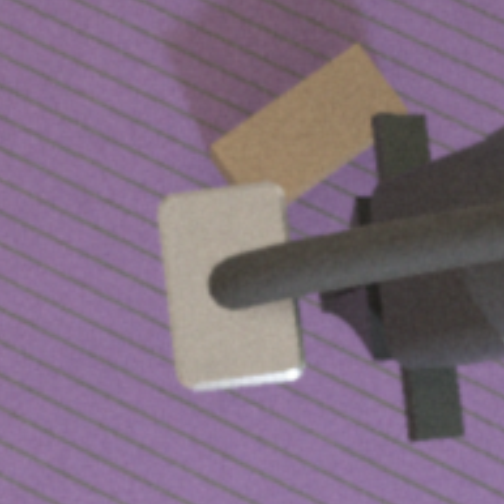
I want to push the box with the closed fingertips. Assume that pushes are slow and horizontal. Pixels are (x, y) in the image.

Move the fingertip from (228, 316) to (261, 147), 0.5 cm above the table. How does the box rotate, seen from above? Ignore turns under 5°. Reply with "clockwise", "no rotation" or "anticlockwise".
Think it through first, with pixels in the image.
In the image, it goes mostly up.
The center of mass is at (307, 135). Projected to the push's height, it's at (305, 139).
The push's line passes left of the center of mass.
Pushing up, left of the center of mass, turns it clockwise.
Answer: clockwise
